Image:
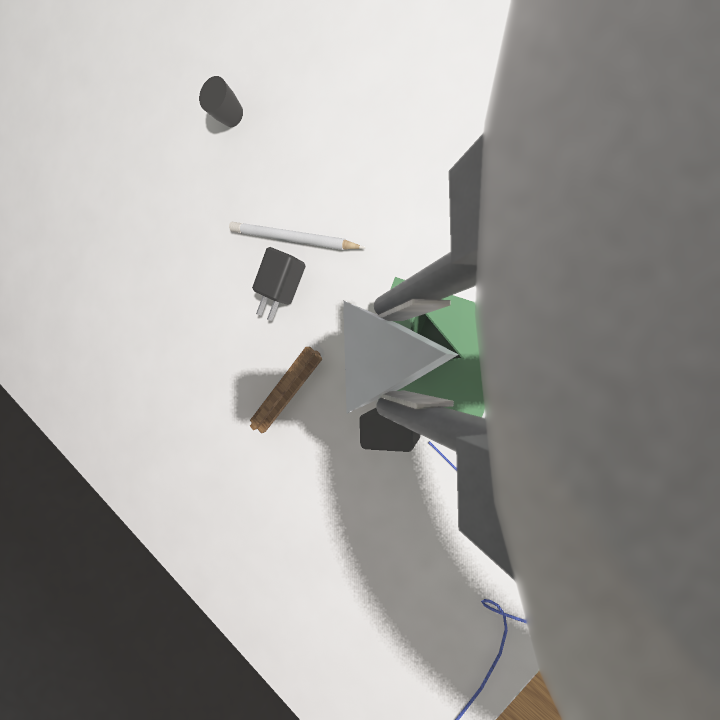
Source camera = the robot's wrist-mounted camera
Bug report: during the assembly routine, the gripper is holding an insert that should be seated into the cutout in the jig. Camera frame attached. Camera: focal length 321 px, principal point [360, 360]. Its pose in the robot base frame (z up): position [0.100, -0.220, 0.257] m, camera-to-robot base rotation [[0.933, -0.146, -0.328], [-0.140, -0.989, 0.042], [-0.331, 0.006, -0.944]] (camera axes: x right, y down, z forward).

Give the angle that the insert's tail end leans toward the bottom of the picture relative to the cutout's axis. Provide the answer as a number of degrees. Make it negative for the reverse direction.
0

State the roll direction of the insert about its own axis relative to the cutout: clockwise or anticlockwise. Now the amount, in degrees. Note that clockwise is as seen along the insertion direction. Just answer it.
Anticlockwise, 23°

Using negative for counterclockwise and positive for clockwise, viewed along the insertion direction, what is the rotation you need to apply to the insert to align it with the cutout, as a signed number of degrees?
+23°

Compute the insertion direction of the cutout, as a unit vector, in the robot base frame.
[0.00, 0.00, -1.00]

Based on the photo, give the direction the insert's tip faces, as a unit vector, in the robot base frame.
[0.00, 0.01, -1.00]

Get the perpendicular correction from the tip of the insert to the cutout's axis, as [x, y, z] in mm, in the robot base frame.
[3.8, 6.7, 0.0]

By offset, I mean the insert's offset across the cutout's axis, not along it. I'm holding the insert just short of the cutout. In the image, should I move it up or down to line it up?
up

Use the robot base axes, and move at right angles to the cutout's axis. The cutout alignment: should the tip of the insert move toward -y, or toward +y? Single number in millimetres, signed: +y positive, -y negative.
7

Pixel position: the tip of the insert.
[419, 355]

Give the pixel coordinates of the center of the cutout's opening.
[424, 343]

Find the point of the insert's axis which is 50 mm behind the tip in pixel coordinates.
[401, 355]

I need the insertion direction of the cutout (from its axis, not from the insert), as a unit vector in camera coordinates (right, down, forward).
[0.33, -0.01, 0.94]

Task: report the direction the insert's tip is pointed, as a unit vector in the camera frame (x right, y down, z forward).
[0.33, -0.01, 0.94]

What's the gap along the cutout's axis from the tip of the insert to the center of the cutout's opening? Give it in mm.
Can't tell exactly from nearly end-on: probably 0 to 17 mm. A look from the side would settle it.

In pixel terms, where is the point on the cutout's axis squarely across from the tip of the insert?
[423, 343]
